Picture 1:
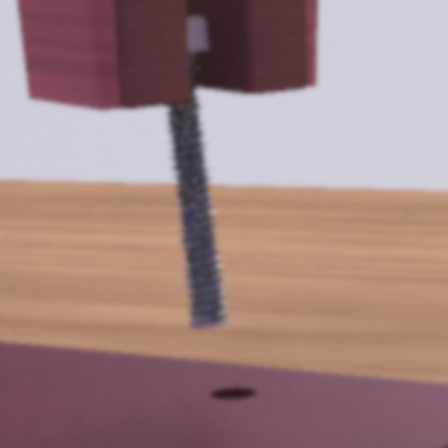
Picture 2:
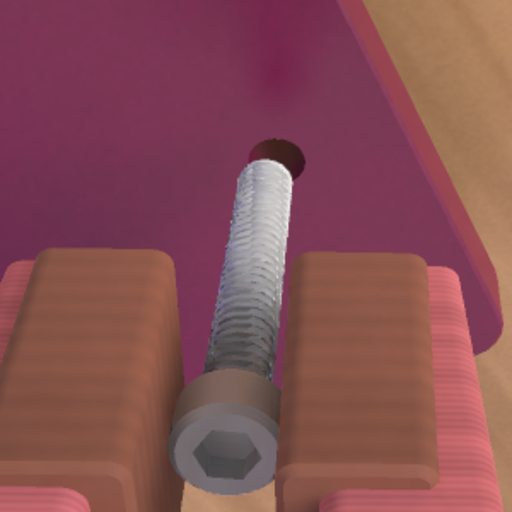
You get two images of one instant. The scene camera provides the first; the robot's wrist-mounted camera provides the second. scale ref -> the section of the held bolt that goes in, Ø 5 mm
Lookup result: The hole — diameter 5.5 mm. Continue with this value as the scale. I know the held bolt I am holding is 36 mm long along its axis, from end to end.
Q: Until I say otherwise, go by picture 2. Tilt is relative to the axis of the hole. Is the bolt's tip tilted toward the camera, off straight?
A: No.
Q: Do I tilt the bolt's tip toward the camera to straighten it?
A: Yes.
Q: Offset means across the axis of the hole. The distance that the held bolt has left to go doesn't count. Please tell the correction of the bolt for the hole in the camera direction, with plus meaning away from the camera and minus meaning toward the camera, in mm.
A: +3 mm
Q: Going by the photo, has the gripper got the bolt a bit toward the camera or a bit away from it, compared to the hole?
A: A bit toward the camera, 3 mm.
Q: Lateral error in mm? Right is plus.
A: -1 mm
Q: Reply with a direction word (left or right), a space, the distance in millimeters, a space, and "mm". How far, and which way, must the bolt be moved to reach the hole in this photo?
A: right 1 mm
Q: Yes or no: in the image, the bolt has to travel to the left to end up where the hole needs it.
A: No
